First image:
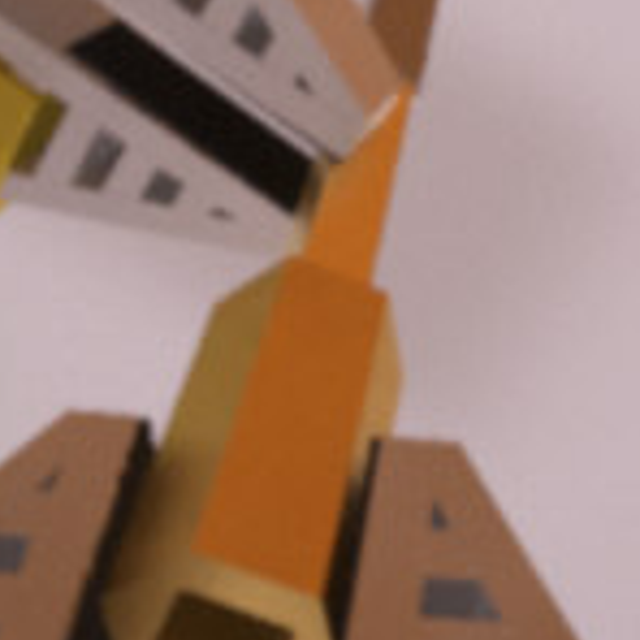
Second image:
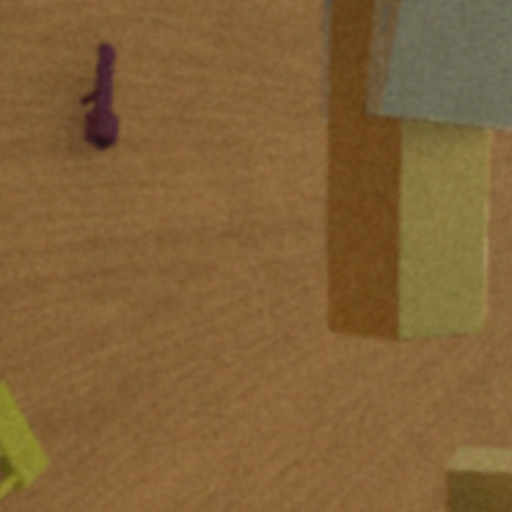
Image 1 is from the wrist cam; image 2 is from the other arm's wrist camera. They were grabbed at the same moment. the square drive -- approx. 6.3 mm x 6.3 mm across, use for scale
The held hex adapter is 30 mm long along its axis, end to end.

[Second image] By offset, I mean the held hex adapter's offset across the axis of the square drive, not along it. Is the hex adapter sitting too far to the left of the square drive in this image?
Yes
